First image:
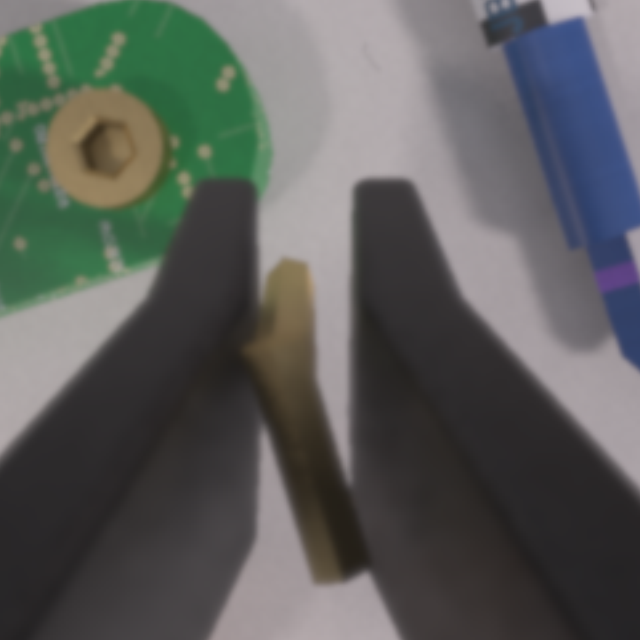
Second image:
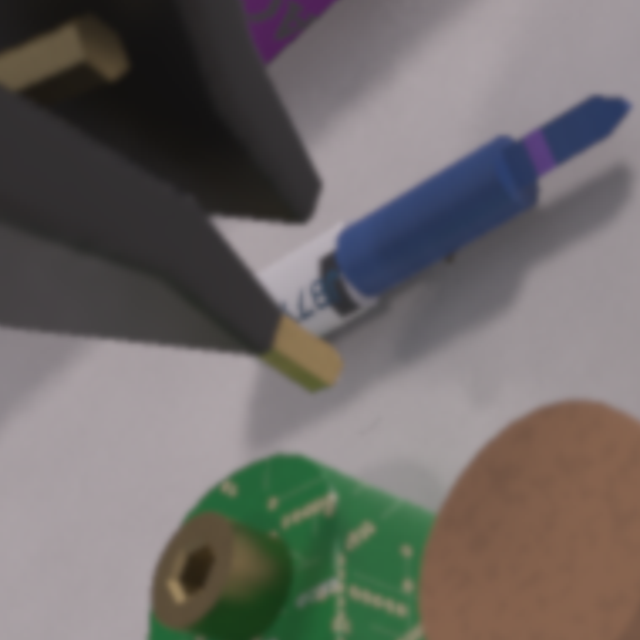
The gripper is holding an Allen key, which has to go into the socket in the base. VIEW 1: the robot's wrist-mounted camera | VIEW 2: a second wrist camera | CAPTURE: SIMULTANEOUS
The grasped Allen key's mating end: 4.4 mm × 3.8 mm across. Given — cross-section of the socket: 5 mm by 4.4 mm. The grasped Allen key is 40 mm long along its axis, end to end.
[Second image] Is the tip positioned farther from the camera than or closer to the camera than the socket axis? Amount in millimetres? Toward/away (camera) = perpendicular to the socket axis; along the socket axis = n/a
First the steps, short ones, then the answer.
The second image: tip at (325, 372), socket at (191, 569)
The first image: tip at (290, 279), socket at (104, 147)
Let g be the gap along the axis, d the offset away from the second image's camera, and s the offset downward in the second image
s ≈ -19.8 mm
In the second image it looks -3.4 mm out along the axis: 0.84 g + 0.55 d + 0.04 s = -3.4
In the first image it looks 4.8 mm across the axis (down is positive): -1.0 d + 0.03 s = 4.8
Solving: g = 0.4 mm, d = -5.4 mm
So: Closer, 5.4 mm
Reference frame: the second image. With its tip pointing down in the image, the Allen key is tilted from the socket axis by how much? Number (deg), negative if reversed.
5
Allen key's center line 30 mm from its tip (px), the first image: (285, 349)
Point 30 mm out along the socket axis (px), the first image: (11, 111)
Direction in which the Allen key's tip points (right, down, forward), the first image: [0.00, -0.21, 0.98]
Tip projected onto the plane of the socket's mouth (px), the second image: (329, 374)
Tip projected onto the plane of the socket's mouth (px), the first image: (290, 279)
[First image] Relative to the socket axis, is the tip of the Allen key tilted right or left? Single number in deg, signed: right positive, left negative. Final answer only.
-3
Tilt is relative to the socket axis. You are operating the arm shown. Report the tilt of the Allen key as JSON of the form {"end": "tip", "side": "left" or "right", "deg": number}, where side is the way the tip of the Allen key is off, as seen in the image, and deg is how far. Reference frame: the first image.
{"end": "tip", "side": "left", "deg": 3}
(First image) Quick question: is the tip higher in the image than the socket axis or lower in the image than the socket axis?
Lower
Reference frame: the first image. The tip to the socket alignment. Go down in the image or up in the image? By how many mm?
Up, 11.7 mm
